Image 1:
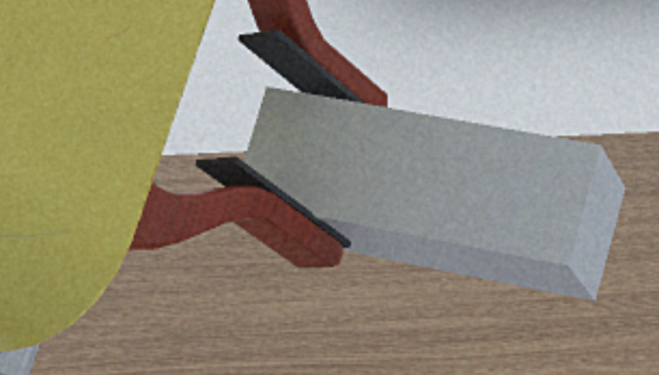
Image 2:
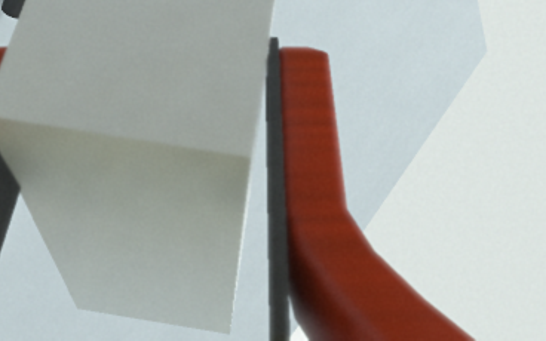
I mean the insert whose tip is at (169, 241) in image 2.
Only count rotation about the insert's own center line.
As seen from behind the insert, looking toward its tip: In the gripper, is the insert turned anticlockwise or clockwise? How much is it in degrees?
8 deg clockwise

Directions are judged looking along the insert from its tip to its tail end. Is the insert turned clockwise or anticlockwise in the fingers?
anticlockwise
